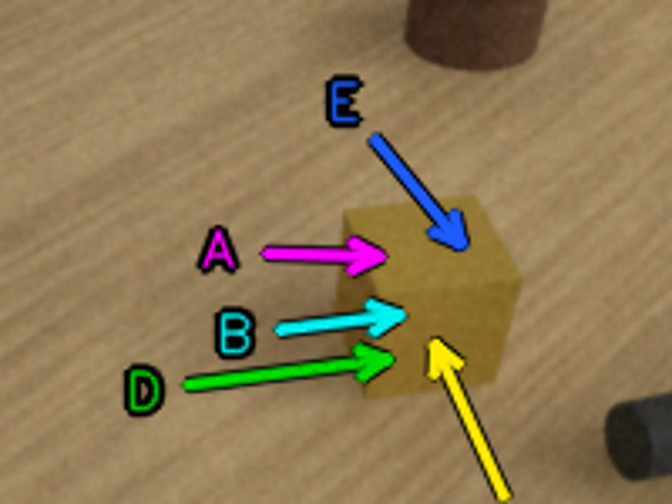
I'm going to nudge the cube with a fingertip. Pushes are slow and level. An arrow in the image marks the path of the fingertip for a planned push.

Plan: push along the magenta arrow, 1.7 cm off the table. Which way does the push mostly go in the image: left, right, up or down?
right

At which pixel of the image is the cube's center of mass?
(420, 297)

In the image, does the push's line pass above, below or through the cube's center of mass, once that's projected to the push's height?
Above it

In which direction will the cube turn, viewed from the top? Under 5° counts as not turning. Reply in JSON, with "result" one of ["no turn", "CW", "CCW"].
{"result": "CW"}
